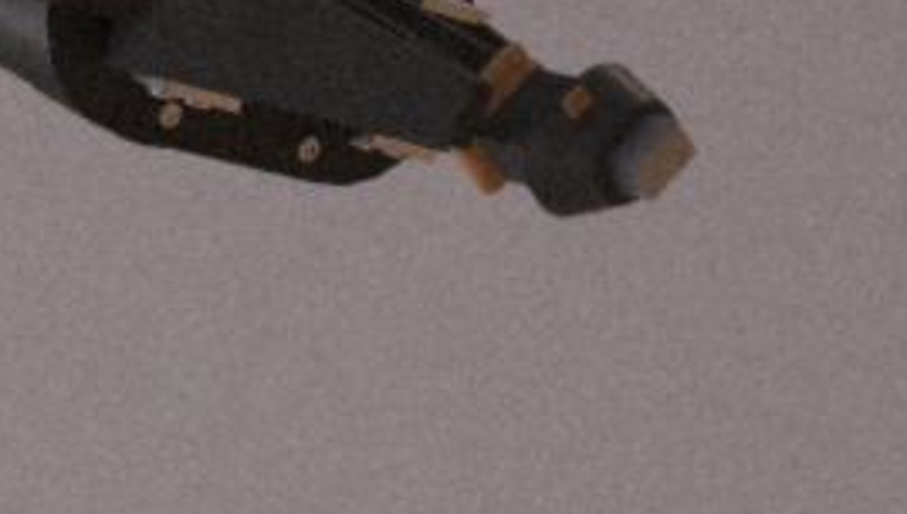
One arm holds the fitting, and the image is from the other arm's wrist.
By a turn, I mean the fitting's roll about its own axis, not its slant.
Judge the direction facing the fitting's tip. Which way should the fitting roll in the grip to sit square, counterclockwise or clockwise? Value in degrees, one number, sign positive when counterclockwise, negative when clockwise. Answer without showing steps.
31
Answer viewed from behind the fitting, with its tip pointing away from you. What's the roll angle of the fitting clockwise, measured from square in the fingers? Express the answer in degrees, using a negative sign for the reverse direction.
-31
